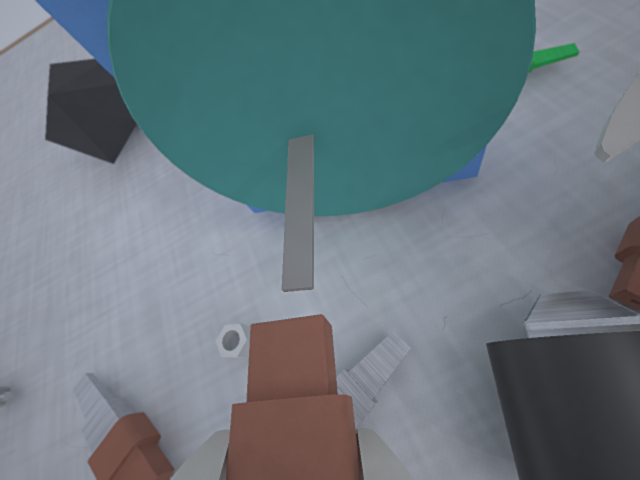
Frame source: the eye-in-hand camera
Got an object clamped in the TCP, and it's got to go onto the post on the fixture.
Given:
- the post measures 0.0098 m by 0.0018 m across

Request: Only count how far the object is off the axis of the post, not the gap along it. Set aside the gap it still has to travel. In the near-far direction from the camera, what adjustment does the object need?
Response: Move it farther from the camera.
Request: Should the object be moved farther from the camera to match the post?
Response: Yes
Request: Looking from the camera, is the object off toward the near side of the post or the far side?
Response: Near side
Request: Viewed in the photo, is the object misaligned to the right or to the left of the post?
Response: Left
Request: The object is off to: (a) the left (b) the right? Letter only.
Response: a
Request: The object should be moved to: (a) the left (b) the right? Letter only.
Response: b
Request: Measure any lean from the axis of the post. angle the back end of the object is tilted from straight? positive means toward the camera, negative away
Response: +8°
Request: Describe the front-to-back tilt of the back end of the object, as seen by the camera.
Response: Leaning toward the camera
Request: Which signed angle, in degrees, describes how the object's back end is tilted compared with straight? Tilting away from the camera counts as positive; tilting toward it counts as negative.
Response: -8°
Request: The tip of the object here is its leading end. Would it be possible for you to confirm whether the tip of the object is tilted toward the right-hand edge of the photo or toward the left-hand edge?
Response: It is tilted toward the left-hand edge.
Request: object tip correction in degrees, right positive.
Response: 3
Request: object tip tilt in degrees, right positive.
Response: -3
